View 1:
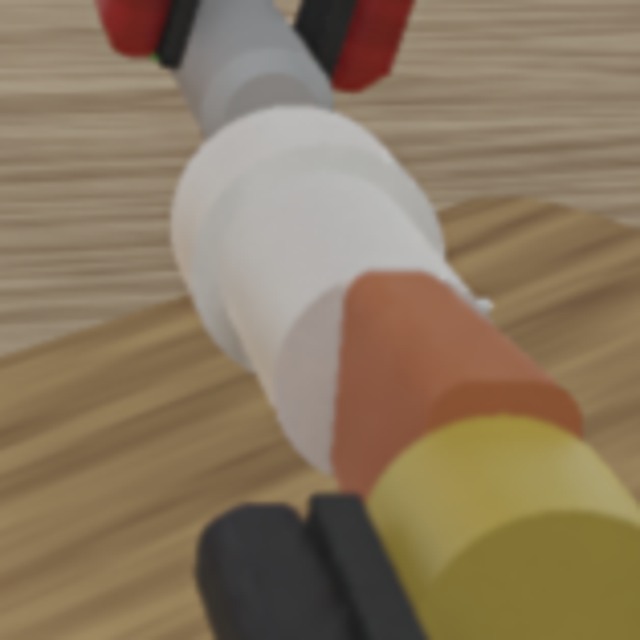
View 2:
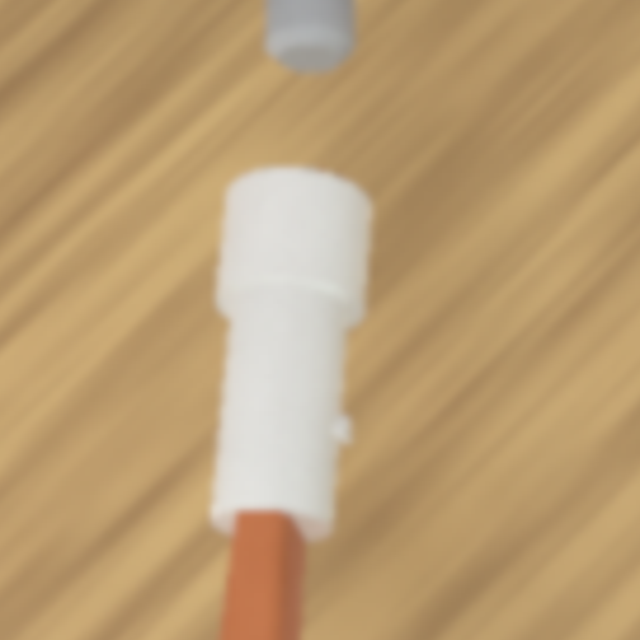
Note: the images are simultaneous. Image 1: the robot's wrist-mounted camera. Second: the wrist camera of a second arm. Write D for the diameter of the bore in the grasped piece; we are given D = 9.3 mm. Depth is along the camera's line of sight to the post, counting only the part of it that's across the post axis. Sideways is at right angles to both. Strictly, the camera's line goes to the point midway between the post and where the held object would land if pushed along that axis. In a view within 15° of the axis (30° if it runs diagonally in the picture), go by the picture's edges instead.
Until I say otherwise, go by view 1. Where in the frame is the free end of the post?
(271, 118)
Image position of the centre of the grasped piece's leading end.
(287, 220)
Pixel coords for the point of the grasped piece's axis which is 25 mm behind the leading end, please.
(360, 334)
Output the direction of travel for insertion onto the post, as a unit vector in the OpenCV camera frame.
[-0.02, -0.40, 0.92]
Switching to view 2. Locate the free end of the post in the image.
(310, 58)
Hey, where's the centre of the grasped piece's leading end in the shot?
(299, 200)
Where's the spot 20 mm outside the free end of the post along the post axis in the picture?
(308, 254)
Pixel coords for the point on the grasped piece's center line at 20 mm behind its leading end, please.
(283, 392)
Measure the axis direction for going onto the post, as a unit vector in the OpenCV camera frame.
[-0.01, -0.98, 0.17]
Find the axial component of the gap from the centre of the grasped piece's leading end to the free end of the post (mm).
13.8
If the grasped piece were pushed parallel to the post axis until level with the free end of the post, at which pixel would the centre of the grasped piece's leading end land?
(300, 69)
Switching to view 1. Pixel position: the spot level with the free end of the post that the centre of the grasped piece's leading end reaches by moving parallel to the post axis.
(247, 148)
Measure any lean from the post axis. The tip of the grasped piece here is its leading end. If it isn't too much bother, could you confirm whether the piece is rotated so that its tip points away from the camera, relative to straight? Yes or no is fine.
Yes
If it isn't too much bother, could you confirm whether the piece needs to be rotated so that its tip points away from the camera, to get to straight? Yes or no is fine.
No
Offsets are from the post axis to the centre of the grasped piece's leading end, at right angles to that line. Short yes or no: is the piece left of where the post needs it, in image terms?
Yes
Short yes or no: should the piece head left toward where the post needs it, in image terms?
No
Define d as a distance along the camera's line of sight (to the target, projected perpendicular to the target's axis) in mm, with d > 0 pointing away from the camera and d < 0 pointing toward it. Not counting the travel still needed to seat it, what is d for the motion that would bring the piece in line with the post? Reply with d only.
-1.0
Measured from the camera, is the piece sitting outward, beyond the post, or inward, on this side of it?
Outward
